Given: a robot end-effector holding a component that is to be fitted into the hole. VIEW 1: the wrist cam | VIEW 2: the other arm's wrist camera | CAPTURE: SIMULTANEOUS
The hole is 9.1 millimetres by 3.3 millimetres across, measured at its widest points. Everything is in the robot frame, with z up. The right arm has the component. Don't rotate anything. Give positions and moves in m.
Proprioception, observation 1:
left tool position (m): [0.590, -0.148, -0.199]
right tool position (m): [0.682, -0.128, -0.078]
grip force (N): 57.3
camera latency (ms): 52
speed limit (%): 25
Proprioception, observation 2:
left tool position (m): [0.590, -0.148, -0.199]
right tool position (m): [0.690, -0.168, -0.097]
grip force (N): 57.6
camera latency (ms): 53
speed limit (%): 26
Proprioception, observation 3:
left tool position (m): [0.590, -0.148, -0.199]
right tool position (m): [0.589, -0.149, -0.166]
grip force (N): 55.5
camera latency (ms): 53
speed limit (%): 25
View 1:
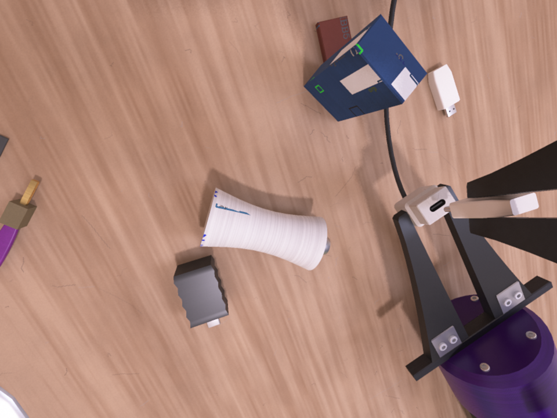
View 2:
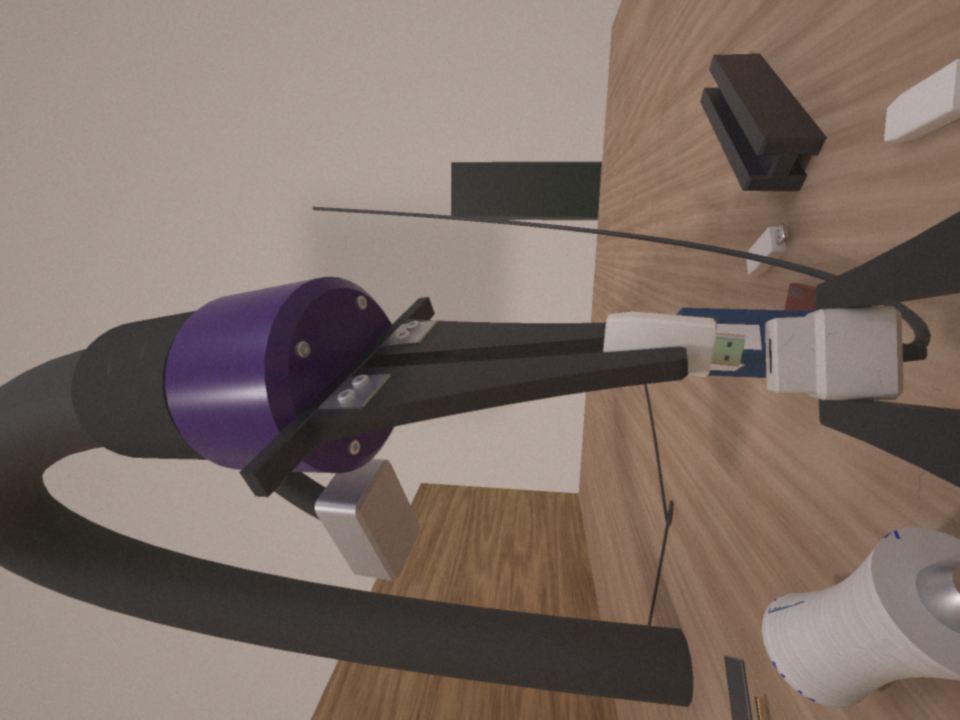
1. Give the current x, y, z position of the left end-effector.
[0.590, -0.148, -0.199]

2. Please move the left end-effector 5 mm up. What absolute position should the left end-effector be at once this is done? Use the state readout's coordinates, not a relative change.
[0.590, -0.148, -0.194]

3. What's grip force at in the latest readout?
55.5 N
